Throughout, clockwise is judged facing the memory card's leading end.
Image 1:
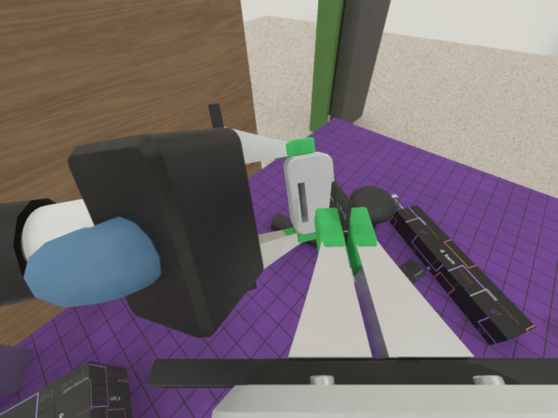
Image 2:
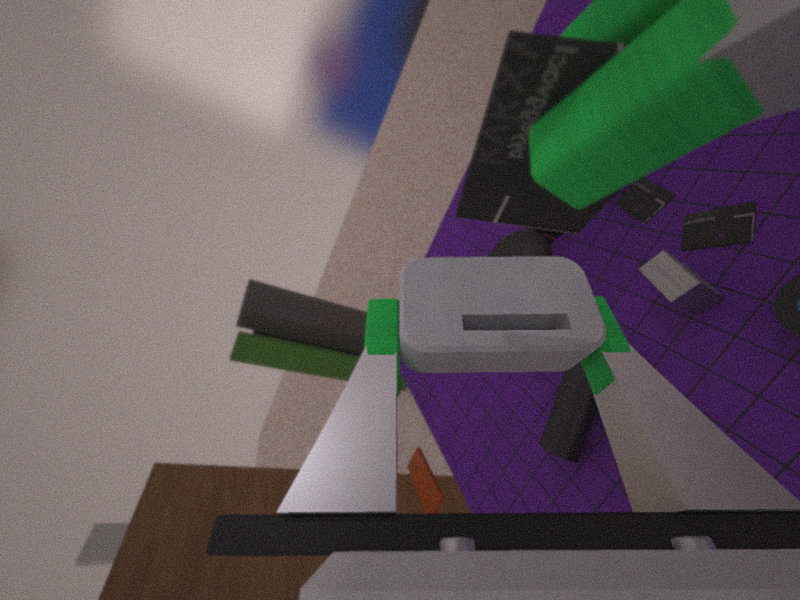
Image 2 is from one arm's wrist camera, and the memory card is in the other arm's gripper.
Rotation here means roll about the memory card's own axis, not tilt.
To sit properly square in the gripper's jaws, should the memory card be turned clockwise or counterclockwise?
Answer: Clockwise

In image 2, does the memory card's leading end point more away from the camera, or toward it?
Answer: Away
